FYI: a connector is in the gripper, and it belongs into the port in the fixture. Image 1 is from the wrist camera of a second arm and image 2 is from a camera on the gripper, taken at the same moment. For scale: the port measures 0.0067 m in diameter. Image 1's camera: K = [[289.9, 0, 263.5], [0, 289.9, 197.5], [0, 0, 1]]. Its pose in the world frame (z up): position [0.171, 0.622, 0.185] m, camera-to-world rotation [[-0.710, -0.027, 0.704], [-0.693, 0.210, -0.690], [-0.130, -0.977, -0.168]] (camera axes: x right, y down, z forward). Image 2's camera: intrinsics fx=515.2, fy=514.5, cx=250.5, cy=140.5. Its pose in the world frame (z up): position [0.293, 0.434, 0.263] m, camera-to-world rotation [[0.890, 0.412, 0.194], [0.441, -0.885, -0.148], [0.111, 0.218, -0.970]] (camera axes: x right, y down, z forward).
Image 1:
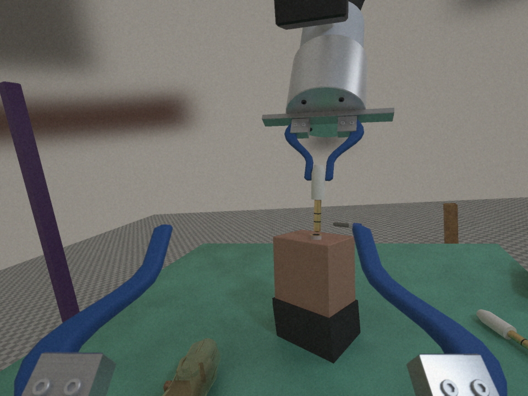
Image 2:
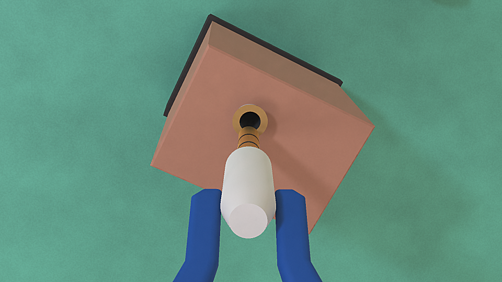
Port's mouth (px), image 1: (316, 234)
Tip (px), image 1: (317, 231)
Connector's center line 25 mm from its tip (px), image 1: (317, 204)
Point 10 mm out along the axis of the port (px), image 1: (315, 223)
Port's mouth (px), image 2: (250, 121)
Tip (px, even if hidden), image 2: (248, 135)
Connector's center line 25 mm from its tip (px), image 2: (248, 161)
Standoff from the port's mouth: 2.3 mm
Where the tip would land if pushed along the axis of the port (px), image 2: (248, 132)
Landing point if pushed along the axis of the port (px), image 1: (317, 233)

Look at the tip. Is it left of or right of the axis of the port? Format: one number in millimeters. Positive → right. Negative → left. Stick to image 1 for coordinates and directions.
1.1

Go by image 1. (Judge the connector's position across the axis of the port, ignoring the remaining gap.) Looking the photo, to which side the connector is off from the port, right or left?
Right

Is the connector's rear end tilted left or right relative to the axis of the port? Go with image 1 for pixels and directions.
Right

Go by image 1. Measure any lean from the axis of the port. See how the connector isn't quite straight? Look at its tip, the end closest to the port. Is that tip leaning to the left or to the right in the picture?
Left

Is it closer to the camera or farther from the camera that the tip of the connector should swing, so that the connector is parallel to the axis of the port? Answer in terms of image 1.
Closer

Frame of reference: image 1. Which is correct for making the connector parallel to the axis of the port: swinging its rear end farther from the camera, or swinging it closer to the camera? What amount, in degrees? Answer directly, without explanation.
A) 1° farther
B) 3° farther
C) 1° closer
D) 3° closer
B

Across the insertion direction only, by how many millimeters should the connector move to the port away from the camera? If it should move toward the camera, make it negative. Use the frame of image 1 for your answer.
-3.6 mm

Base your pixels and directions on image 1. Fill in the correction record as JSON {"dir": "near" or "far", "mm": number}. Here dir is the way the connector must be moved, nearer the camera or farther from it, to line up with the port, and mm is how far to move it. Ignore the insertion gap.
{"dir": "near", "mm": 3.6}

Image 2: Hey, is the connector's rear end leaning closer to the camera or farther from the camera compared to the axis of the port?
Closer
